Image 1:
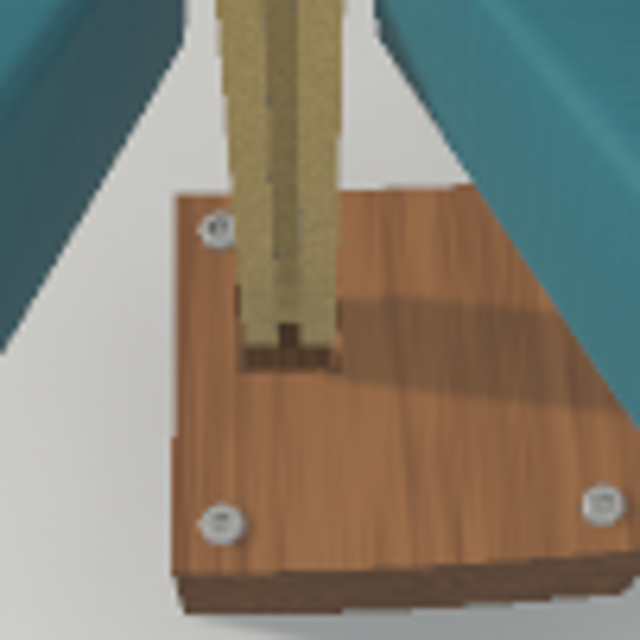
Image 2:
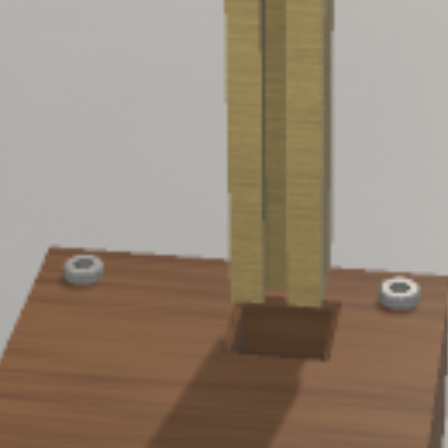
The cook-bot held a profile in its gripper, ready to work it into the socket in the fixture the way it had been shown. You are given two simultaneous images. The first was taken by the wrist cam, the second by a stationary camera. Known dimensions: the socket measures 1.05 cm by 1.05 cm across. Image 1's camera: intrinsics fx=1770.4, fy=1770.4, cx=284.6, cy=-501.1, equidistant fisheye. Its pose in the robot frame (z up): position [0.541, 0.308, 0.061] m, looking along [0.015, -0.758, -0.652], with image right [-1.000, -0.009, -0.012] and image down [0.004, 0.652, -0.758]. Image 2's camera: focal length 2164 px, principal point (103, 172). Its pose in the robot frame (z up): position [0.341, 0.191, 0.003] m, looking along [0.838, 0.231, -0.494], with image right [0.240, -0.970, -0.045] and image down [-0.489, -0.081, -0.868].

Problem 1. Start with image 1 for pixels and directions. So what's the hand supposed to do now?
It's lined up and straight, so push it straight in.
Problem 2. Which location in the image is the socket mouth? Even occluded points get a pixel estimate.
(289, 326)
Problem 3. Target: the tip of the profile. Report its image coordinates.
(288, 305)
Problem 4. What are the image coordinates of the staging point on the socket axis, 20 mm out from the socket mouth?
(287, 256)
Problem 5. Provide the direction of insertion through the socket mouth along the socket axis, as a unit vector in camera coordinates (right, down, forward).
[0.01, 0.76, 0.65]
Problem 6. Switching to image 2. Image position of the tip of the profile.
(281, 279)
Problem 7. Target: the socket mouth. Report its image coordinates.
(281, 326)
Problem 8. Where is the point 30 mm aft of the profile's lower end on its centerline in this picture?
(280, 39)
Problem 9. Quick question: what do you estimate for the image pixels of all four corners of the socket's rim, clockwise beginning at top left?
(243, 298), (333, 305), (322, 356), (228, 349)
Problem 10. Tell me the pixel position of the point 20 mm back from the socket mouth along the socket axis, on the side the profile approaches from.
(281, 173)
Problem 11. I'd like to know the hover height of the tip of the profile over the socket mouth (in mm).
6.3 mm
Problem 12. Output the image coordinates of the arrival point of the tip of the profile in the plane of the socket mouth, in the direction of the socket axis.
(281, 326)
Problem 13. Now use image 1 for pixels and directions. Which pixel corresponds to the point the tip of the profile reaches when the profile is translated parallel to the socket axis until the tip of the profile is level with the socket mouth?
(289, 326)
